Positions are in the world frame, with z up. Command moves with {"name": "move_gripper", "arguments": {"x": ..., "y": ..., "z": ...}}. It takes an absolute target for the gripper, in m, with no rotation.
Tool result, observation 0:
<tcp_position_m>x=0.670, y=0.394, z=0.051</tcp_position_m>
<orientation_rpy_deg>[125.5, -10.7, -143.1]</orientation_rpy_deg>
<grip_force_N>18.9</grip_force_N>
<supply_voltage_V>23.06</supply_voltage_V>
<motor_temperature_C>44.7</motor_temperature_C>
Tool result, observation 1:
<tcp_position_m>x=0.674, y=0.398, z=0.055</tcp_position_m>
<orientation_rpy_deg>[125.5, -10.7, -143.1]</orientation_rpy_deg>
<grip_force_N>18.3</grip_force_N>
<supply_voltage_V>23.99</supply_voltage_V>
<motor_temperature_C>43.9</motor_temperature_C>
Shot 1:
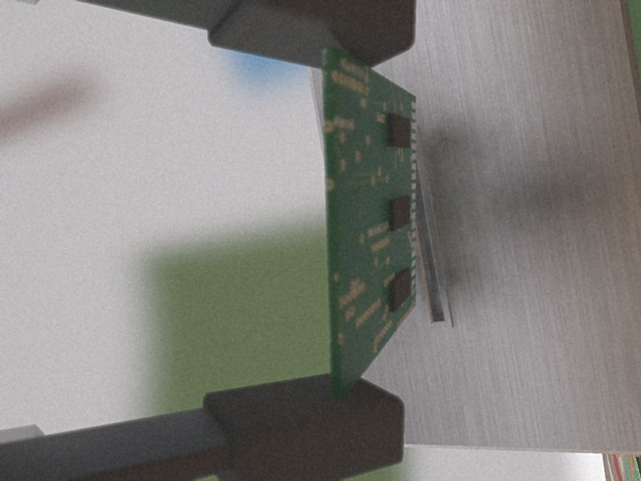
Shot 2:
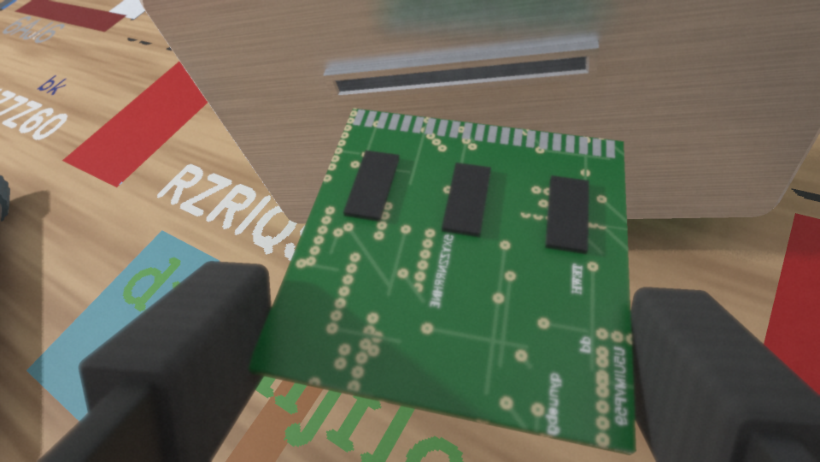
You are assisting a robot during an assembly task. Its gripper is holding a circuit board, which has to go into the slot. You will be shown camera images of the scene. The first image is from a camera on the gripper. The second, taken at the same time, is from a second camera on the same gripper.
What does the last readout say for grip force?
18.3 N

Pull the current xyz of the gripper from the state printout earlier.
x=0.674, y=0.398, z=0.055

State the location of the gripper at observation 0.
x=0.670, y=0.394, z=0.051
